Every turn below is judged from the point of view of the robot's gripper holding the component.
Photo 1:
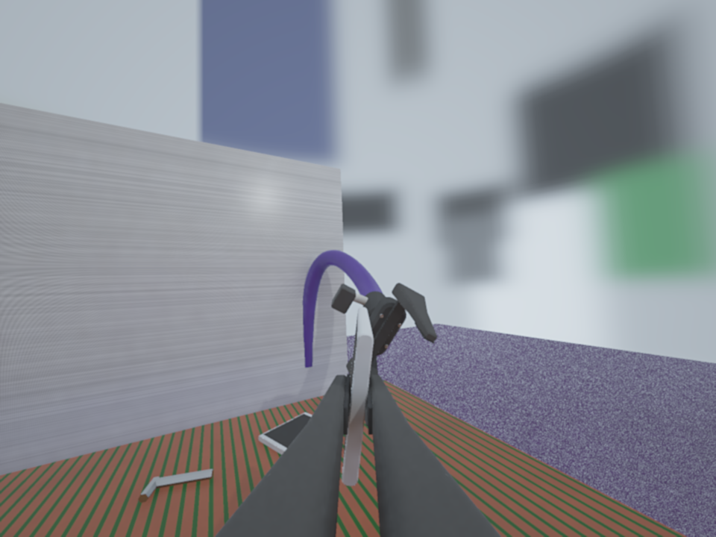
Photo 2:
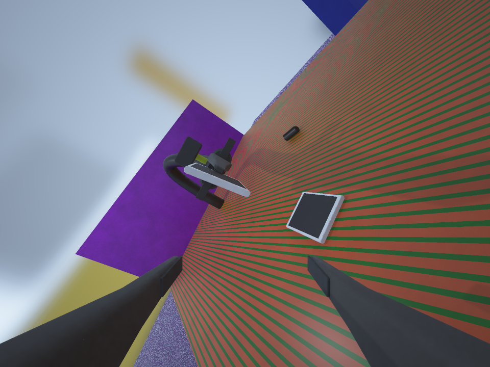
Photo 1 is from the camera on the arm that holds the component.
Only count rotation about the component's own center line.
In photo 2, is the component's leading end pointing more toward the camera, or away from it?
toward
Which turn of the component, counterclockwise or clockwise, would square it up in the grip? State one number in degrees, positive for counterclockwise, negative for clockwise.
6
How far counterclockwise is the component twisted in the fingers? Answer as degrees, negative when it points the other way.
-6
